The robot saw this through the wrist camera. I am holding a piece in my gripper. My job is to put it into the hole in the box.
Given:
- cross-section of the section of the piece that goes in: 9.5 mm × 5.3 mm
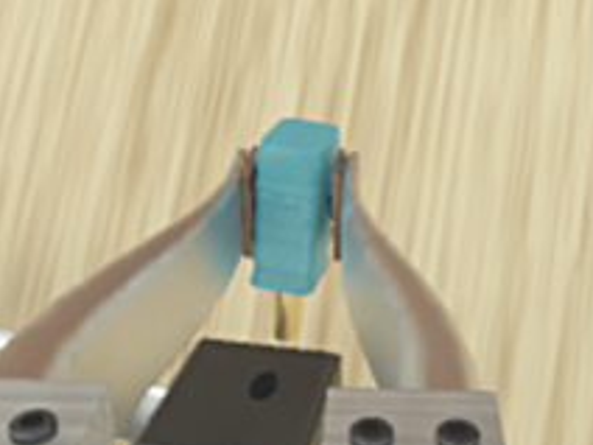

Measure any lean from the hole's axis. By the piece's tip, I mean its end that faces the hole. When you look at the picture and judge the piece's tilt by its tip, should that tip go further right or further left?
The tip should go further right.
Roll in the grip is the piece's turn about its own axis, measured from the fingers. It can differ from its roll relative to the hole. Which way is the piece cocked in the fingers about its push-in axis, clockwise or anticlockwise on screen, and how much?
clockwise, 11°
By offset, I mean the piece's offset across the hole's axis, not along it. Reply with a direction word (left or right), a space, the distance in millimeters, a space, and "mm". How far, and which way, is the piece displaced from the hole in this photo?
right 5 mm
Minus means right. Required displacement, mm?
5 mm
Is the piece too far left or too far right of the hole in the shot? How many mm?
Right, 5 mm
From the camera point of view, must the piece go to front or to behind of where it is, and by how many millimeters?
To front, 4 mm
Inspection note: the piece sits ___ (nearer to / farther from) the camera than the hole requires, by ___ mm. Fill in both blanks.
Farther from, 4 mm
